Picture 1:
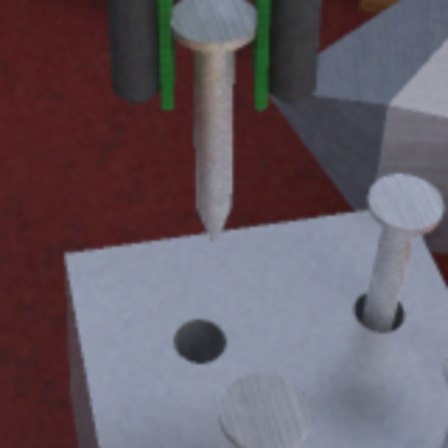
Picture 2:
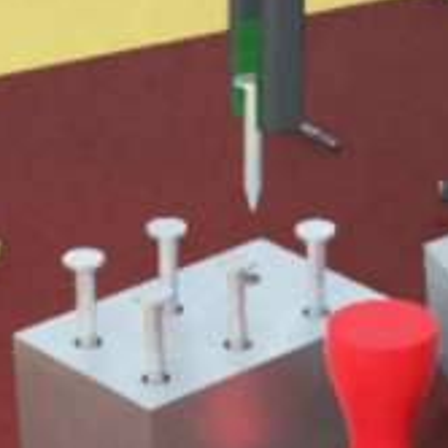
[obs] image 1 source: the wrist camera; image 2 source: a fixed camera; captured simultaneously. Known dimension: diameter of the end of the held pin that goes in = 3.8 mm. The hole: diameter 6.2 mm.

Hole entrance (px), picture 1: (200, 341)
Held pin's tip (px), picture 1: (213, 241)
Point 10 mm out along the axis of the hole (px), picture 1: (204, 287)
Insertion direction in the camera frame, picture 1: [-0.06, 0.76, 0.64]
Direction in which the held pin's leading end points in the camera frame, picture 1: [0.00, 0.80, 0.60]
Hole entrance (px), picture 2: (247, 278)
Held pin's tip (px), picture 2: (252, 210)
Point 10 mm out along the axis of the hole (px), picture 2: (247, 237)
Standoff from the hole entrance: 16.4 mm
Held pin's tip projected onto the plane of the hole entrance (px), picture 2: (254, 278)
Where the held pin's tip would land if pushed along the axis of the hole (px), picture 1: (205, 332)
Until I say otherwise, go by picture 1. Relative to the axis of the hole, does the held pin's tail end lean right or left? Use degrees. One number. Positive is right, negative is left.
-3
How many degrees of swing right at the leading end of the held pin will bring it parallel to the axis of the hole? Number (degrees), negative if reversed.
-3
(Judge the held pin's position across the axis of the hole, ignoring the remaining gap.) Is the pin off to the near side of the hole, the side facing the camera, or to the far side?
far
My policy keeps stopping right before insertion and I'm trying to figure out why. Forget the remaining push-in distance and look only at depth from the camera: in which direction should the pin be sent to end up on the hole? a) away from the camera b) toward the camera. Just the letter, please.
b
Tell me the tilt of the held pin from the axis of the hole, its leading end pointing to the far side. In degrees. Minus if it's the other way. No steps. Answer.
-3
